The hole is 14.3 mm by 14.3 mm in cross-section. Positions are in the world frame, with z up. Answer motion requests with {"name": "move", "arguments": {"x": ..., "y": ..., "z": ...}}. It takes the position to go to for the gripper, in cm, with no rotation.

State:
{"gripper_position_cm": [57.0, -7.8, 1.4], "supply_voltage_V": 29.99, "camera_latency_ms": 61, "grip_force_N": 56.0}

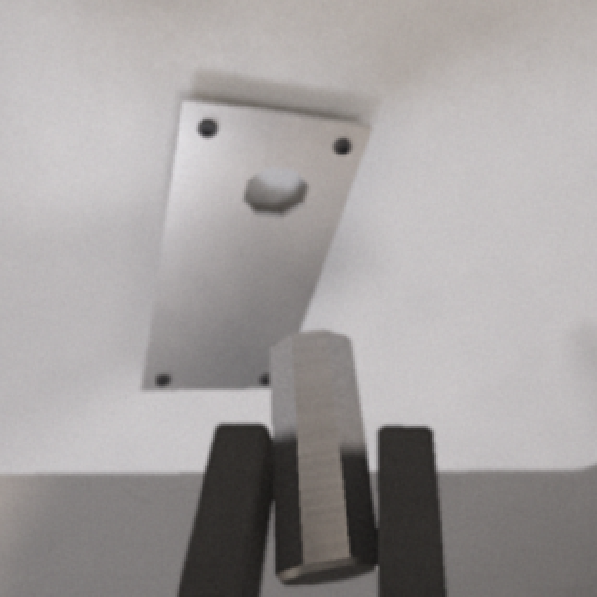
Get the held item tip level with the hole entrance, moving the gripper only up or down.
{"name": "move", "arguments": {"x": 57.0, "y": -7.8, "z": -2.7}}
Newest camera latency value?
61 ms
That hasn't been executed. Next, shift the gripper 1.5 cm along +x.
{"name": "move", "arguments": {"x": 58.5, "y": -7.8, "z": 1.4}}
